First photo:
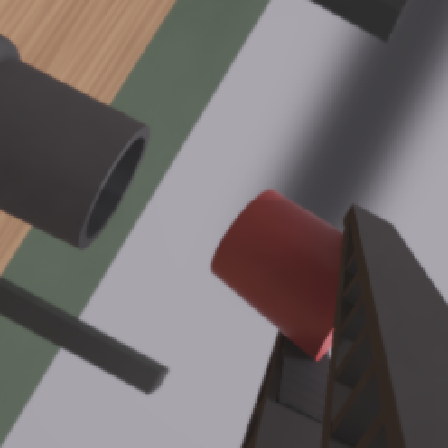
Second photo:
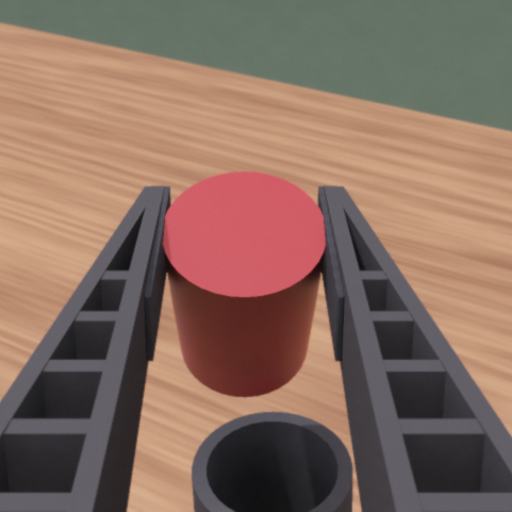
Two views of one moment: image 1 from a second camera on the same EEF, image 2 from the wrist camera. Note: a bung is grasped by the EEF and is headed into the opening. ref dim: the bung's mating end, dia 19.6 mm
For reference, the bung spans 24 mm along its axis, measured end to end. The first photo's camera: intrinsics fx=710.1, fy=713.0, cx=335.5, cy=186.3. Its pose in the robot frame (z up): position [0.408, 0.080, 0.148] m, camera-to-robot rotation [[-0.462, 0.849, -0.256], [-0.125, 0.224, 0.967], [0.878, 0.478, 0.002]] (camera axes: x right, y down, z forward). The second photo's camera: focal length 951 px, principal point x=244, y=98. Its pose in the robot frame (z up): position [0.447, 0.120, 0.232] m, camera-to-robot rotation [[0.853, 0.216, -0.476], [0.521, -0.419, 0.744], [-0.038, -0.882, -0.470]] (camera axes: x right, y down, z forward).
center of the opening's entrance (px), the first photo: x=115, y=187
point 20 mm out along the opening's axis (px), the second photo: x=268, y=360
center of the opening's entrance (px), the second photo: x=272, y=467
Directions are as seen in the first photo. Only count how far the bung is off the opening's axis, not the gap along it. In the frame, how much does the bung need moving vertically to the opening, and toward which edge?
3.2 mm, toward the bottom edge
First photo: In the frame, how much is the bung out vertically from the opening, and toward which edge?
3.2 mm, toward the top edge
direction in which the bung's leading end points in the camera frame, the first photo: [-0.81, -0.55, 0.20]
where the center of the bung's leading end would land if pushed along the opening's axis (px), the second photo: x=249, y=467
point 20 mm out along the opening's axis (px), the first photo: x=218, y=238
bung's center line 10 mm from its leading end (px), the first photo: x=288, y=264
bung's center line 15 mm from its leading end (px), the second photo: x=244, y=273
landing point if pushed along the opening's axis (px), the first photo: x=123, y=170
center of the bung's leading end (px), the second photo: x=244, y=340
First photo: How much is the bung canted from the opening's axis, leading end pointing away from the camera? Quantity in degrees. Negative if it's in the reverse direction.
15.7
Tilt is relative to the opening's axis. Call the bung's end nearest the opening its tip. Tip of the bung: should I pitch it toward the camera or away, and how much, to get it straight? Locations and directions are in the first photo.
Toward, 15.7°
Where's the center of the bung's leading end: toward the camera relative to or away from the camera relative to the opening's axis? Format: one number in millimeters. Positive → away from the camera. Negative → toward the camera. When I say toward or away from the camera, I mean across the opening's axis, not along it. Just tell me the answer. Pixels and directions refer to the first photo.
-1.2
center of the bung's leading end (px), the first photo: x=243, y=231
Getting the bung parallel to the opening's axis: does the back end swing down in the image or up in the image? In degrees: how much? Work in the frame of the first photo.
8.9° up
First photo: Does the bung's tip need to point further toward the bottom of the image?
Yes
